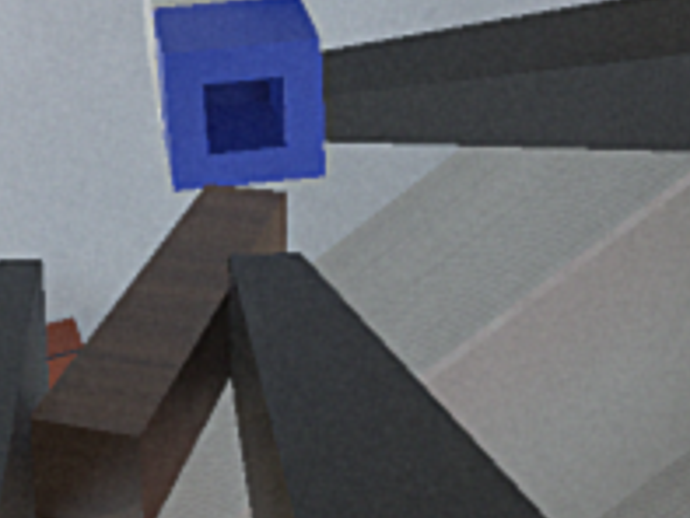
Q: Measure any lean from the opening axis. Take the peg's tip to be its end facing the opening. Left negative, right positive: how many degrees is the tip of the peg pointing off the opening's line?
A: 19°
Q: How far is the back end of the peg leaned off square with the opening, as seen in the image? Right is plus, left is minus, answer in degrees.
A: -19°
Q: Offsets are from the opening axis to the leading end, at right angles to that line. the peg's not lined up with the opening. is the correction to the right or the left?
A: to the right
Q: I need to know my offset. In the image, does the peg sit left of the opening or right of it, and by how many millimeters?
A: Left of it, 3 mm
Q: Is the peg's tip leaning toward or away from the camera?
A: It's leaning away from the camera.
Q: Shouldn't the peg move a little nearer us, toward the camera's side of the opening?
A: No
